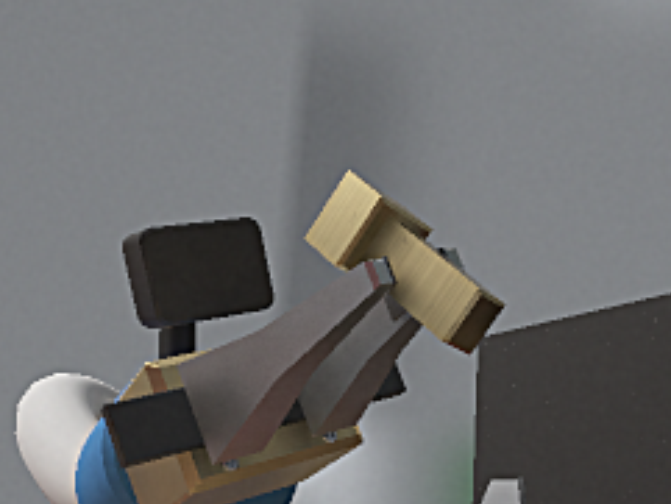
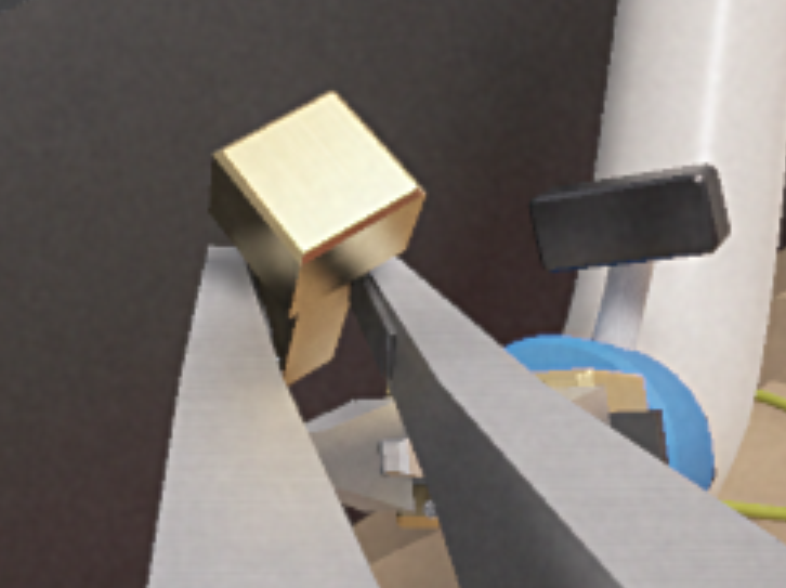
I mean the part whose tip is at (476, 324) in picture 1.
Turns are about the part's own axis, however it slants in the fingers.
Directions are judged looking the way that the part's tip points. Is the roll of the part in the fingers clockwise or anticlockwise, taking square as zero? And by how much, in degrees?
Anticlockwise, 31 degrees

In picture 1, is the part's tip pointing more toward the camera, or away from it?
Toward

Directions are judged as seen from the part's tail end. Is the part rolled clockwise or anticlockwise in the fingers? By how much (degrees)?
Anticlockwise, 31 degrees

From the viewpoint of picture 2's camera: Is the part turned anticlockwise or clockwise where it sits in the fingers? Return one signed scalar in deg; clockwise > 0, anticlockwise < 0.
-31
